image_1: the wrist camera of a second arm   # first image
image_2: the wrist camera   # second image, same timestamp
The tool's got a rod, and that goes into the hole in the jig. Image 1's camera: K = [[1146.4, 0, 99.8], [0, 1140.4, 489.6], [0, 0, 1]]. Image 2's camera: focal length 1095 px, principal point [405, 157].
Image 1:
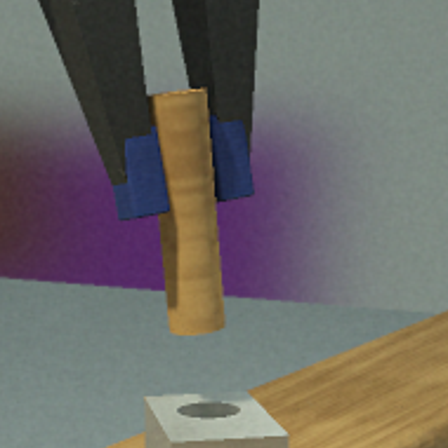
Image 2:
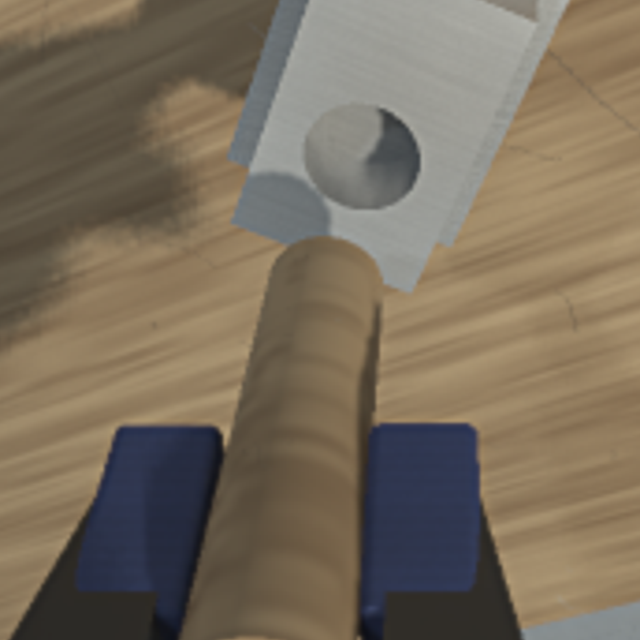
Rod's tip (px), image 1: [197, 328]
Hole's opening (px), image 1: [208, 410]
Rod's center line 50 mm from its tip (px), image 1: [179, 125]
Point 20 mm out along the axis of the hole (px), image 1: [208, 332]
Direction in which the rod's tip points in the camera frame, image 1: [0.12, 0.93, 0.36]
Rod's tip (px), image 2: [326, 286]
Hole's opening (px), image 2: [361, 158]
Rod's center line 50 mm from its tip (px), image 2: [273, 621]
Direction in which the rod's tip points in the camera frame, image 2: [0.02, -0.45, 0.89]
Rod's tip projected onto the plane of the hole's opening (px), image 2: [352, 207]
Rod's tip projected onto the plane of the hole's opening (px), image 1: [197, 403]
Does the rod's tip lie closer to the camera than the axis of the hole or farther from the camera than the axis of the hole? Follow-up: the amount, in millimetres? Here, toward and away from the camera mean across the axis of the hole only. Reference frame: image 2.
Farther, 7.8 mm
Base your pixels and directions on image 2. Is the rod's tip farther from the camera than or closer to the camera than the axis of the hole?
Farther
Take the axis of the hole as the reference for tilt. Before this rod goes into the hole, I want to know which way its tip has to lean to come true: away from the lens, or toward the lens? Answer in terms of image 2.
Toward the lens
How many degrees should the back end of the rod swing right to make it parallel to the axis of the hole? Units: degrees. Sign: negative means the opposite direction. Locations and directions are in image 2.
-5
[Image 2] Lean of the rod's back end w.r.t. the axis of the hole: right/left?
Right
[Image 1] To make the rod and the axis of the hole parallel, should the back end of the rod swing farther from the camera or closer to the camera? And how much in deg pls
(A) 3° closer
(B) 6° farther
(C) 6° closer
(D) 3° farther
D
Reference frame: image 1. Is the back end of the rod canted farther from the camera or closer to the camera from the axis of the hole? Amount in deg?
Closer, 3°
